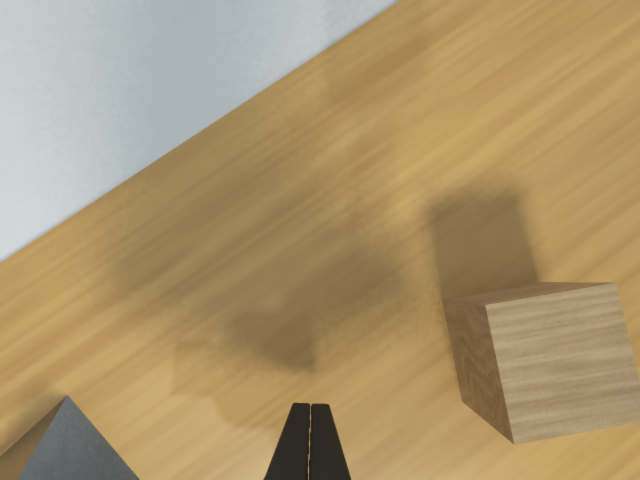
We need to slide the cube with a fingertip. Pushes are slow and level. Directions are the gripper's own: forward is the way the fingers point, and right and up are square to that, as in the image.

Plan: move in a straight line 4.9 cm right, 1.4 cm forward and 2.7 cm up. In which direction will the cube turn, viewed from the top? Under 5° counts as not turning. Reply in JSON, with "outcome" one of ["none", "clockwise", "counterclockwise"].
{"outcome": "clockwise"}
